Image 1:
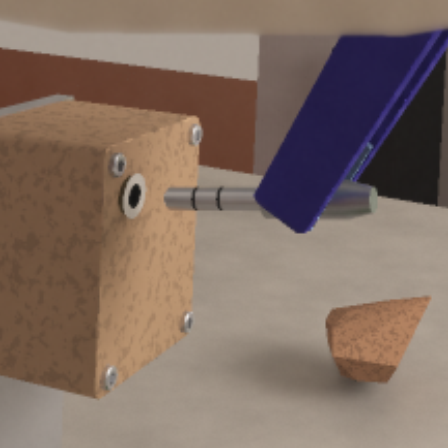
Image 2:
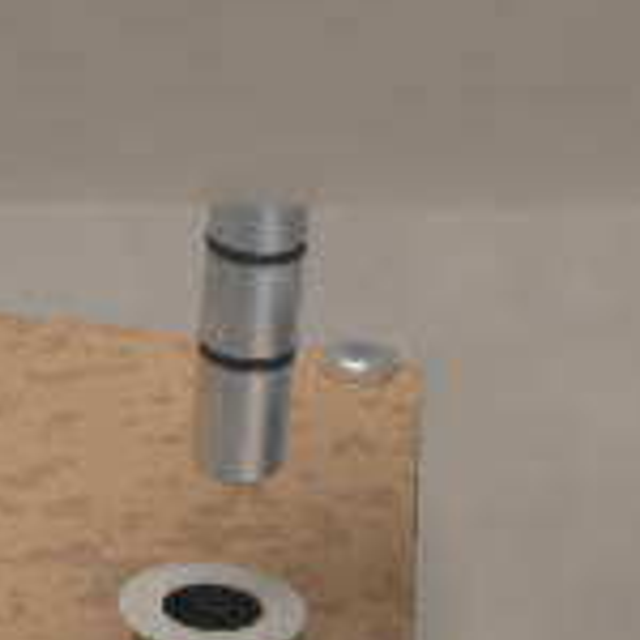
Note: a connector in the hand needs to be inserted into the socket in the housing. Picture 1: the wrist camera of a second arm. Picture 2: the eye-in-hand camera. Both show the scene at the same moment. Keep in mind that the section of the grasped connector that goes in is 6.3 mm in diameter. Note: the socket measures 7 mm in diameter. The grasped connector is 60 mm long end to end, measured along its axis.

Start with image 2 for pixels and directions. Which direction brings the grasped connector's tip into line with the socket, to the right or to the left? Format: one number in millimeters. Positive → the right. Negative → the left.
-0.8
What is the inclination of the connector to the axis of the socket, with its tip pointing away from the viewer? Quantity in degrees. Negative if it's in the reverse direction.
8
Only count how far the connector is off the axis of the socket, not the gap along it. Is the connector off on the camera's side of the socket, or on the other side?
the camera's side
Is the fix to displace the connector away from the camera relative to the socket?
Yes
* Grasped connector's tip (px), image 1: x=167, y=198
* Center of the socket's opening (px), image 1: x=134, y=196
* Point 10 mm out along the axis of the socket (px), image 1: x=166, y=201
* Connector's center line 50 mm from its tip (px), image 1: x=338, y=199
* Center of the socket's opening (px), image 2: x=212, y=607
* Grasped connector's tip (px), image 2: x=236, y=467
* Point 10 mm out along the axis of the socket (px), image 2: x=224, y=470
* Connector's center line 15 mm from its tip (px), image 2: x=254, y=264
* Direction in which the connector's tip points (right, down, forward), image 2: [-0.09, 0.92, 0.39]
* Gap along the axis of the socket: 10.8 mm
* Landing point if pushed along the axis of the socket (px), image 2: x=223, y=616
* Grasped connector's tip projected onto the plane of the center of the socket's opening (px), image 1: x=133, y=192
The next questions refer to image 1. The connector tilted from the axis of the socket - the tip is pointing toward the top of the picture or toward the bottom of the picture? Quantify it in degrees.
Down, 8°
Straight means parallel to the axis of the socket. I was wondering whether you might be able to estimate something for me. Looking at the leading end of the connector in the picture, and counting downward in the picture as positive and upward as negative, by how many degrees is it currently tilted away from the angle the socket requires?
+8°
